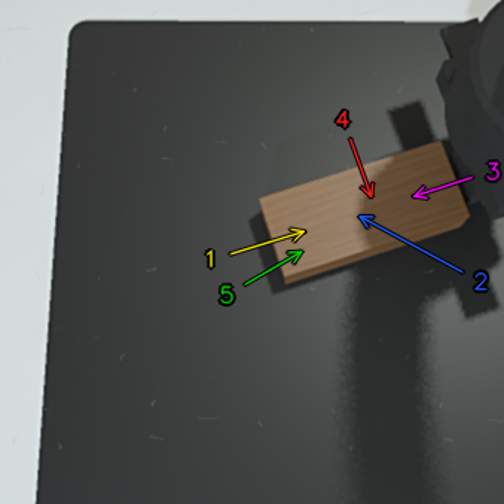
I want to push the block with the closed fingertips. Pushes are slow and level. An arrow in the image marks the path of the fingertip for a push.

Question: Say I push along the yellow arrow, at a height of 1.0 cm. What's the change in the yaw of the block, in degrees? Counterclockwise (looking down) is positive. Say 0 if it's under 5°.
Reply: 0
